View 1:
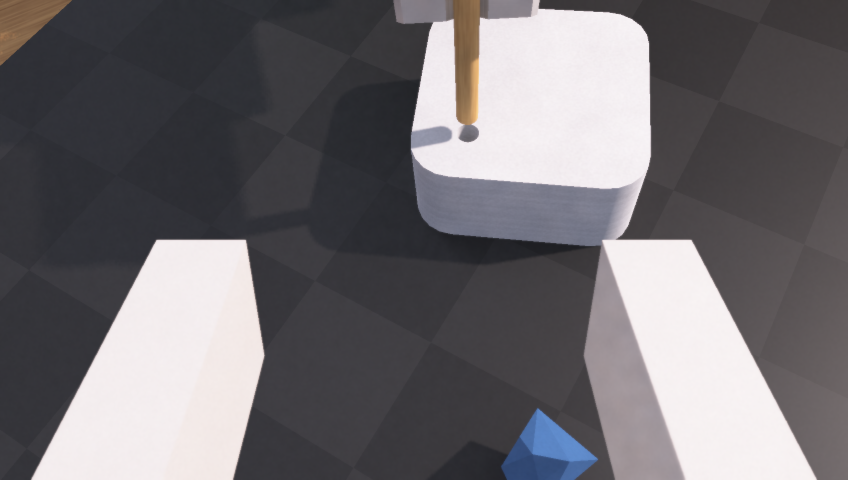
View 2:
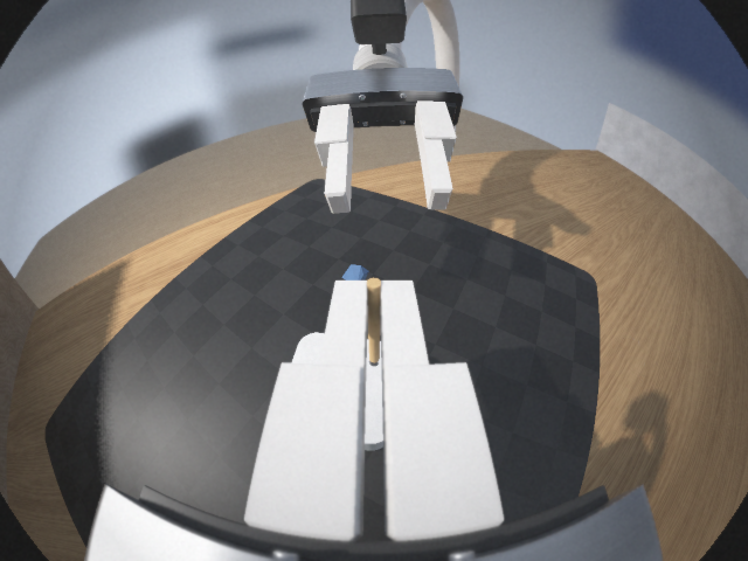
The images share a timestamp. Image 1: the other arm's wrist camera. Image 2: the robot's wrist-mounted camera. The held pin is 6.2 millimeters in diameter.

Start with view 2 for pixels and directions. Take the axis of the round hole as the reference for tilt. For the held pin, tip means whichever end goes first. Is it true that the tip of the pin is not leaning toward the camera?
No

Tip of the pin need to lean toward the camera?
No

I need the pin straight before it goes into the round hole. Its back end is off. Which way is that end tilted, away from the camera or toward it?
Away from the camera.

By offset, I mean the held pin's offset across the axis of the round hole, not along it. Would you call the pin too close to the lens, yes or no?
Yes

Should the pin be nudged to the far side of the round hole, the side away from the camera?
Yes
